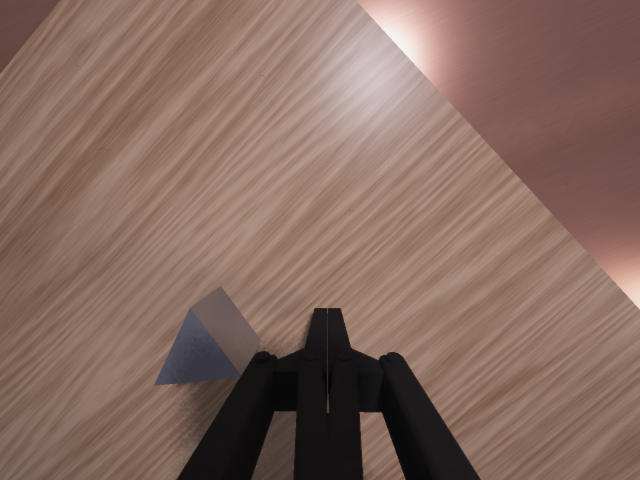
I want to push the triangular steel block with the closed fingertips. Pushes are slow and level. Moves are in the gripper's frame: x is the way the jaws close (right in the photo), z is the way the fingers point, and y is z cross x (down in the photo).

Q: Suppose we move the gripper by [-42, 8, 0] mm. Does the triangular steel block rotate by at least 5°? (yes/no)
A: yes

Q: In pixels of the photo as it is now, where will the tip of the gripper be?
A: [240, 337]

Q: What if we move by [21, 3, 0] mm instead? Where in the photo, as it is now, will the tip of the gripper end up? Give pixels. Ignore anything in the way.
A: [371, 326]

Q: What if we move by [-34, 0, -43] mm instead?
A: [223, 378]
